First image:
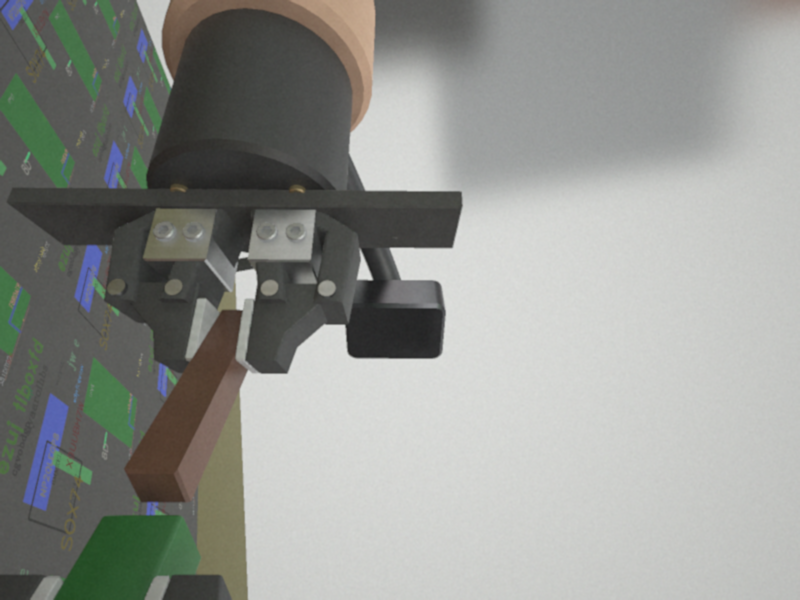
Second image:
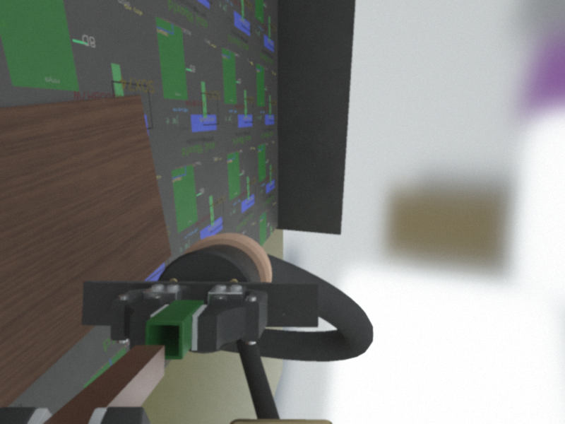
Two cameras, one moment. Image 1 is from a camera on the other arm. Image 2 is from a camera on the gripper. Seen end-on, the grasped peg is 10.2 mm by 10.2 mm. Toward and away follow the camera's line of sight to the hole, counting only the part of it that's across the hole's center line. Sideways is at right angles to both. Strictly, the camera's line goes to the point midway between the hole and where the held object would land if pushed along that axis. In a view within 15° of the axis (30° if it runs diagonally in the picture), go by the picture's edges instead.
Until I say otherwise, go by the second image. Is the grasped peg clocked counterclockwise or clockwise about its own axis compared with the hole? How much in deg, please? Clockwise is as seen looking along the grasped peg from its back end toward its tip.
Counterclockwise, 1°
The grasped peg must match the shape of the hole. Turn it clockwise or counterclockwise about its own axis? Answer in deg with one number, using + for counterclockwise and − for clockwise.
-1
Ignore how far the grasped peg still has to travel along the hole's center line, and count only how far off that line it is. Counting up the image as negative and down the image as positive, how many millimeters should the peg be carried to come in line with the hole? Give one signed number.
-3.8 mm
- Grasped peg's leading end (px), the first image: (156, 488)
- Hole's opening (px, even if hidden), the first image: (154, 536)
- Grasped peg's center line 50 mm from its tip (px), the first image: (237, 333)
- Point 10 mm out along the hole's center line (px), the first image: (177, 488)
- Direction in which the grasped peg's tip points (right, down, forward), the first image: [0.00, 0.53, -0.85]
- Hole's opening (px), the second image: (163, 340)
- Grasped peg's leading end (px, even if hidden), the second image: (150, 359)
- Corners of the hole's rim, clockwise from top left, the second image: (149, 325), (179, 325), (178, 356), (148, 355)
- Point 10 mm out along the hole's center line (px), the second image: (153, 351)
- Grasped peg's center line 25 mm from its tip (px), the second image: (111, 399)
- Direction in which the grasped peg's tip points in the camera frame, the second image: [-0.01, 0.04, 1.00]
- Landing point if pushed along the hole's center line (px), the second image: (158, 350)
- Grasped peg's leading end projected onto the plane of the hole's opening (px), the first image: (137, 524)
